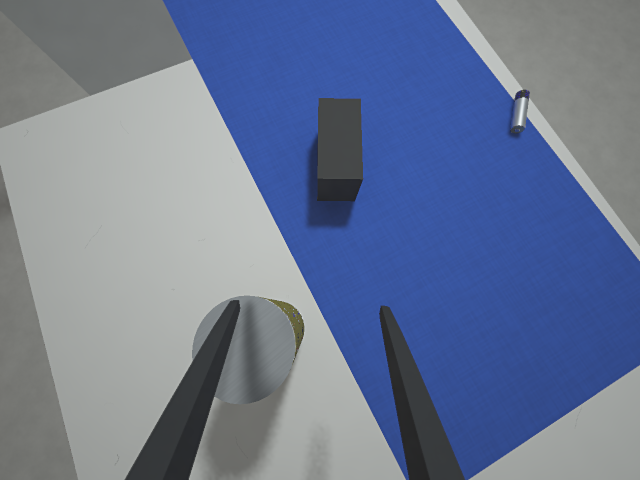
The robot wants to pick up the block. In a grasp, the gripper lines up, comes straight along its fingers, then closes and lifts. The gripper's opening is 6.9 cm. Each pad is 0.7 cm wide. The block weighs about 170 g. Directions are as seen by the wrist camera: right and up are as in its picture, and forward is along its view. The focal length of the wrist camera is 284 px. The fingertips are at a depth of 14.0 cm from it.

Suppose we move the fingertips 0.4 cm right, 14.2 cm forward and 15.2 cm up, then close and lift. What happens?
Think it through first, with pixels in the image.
Open fingertips: [284, 118] and [354, 121]
Their height above the table: 4.4 cm
Way in: a finger hits the block at [358, 127].
Answer: A finger hits the block on the way in.
